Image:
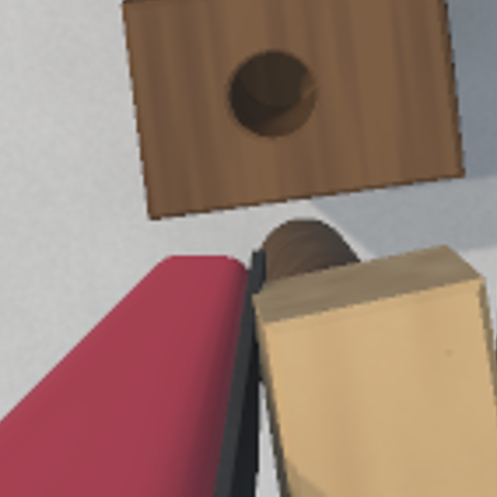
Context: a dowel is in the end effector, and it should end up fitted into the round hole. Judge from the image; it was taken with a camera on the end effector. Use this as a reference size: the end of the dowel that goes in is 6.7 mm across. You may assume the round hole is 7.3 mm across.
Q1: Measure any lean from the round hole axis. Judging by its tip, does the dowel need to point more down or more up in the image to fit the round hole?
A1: up
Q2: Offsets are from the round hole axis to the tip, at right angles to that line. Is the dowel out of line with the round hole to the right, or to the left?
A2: right
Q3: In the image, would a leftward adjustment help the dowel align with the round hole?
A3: Yes
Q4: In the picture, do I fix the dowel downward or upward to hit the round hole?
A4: Fix it upward in the picture.
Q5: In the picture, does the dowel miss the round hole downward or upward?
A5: It misses downward in the picture.
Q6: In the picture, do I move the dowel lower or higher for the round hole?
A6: Move it higher in the picture.
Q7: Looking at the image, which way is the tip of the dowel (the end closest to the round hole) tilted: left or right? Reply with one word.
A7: left
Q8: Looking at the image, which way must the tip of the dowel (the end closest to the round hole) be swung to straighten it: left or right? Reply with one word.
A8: right
